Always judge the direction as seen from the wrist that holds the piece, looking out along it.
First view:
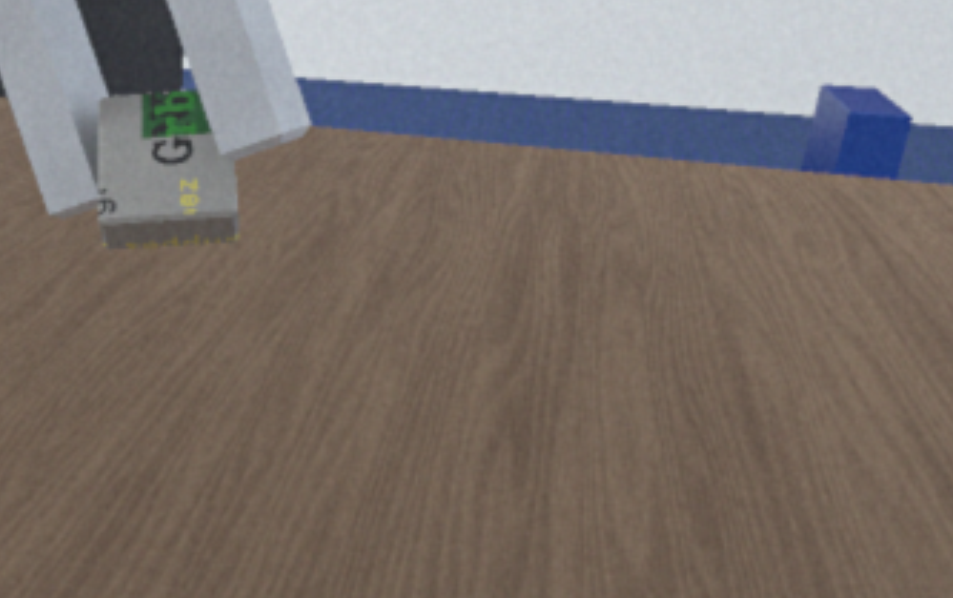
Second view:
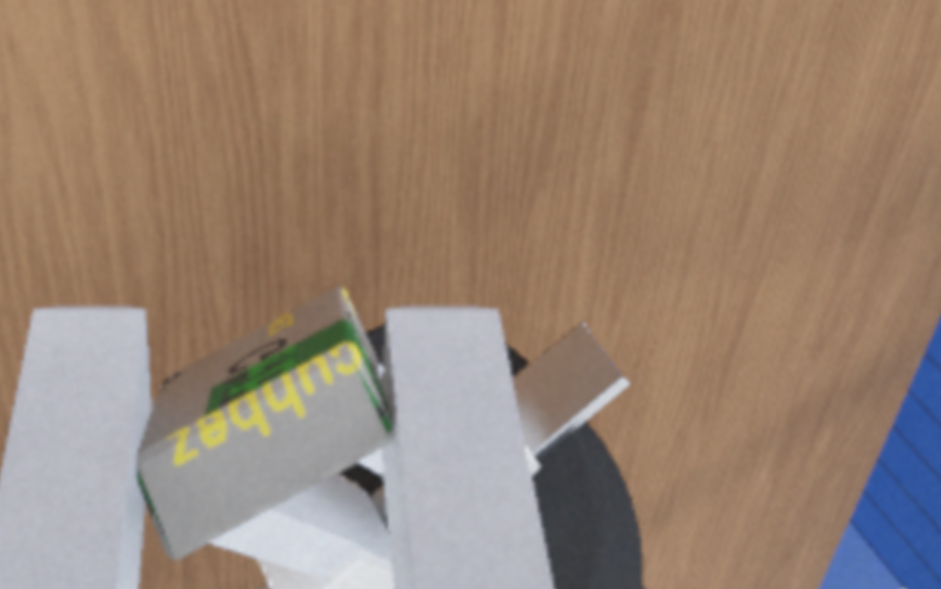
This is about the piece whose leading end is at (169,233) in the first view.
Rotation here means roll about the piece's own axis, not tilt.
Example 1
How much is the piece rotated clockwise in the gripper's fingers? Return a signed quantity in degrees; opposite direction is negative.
-25.9

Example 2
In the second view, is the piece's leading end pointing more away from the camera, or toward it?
away

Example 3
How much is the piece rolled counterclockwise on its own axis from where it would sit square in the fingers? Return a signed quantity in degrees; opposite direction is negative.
25.9

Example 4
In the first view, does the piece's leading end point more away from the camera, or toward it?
toward
